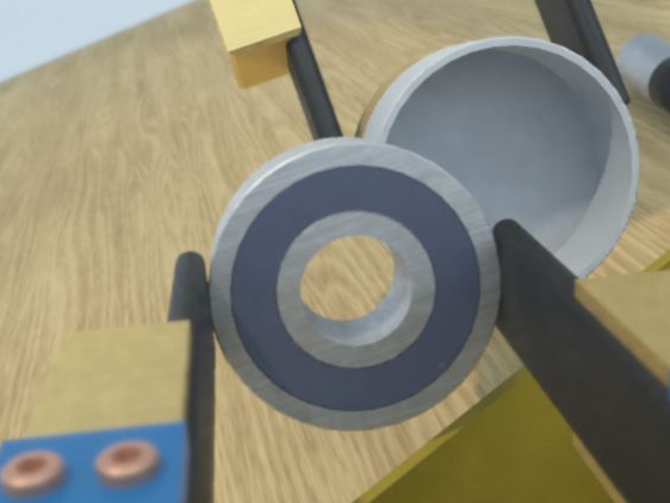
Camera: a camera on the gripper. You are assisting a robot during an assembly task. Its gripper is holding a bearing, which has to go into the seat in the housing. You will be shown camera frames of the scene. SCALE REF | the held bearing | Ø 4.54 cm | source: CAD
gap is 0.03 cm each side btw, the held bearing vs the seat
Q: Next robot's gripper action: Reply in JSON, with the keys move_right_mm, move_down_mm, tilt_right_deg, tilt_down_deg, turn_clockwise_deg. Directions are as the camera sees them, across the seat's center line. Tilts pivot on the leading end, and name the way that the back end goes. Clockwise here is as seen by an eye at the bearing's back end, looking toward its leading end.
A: {"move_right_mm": 30.5, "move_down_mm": -15.1, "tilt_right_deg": 0, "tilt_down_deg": 0, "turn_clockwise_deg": 0}
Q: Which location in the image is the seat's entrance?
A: (507, 176)
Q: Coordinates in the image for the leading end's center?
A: (343, 271)
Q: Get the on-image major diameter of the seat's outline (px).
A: 260 px
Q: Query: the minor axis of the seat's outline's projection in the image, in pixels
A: 246 px
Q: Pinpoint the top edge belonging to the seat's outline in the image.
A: (512, 45)
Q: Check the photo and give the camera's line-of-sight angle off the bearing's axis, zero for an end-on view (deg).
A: 13°
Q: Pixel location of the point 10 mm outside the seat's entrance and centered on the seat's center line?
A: (524, 181)
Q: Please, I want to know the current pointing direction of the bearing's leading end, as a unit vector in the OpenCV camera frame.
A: [-0.06, -0.18, 0.98]
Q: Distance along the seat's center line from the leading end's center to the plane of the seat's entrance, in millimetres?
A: 10 mm
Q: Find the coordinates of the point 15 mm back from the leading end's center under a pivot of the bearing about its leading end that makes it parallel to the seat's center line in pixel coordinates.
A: (355, 289)
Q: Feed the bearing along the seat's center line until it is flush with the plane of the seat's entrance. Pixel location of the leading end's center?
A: (337, 260)
